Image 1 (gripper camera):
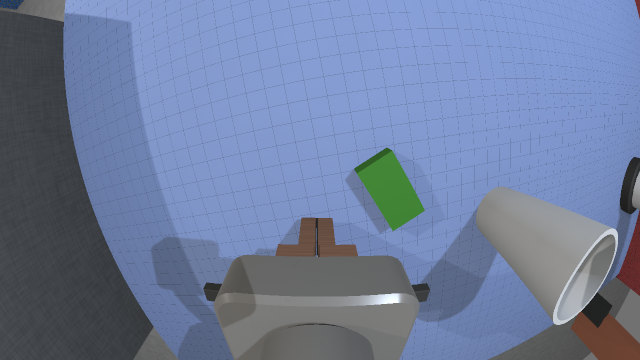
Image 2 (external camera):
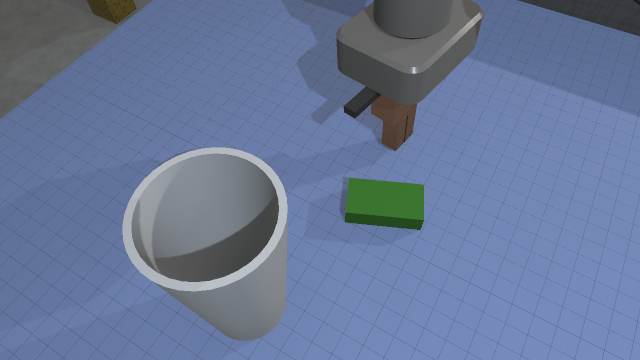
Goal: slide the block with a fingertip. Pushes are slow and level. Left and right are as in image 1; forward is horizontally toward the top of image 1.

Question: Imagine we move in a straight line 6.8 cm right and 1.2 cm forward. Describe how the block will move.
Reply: It slides, and turns counterclockwise by about 45° (seen from above).
